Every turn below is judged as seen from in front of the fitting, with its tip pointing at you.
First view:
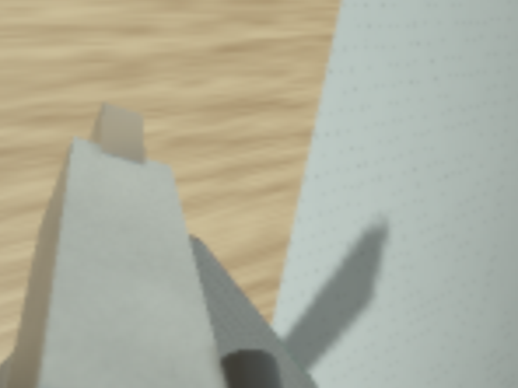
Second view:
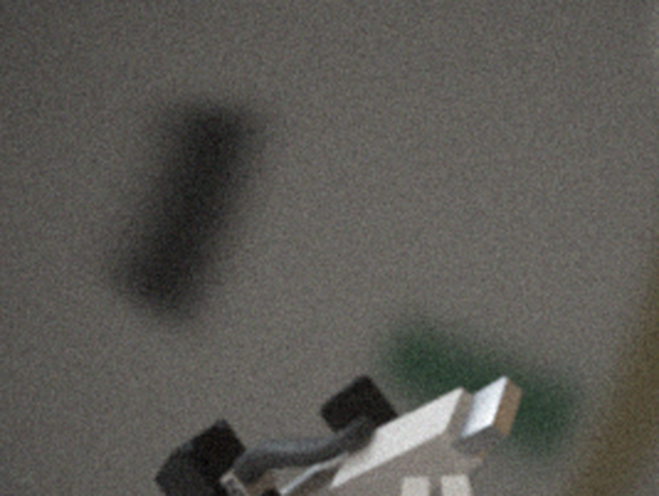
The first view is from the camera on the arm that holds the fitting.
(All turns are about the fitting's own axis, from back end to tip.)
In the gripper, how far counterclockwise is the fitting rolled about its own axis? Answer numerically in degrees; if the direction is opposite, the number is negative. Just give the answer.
19
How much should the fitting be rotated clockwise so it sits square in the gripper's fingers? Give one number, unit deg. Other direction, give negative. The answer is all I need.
19
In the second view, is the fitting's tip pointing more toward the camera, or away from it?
Toward
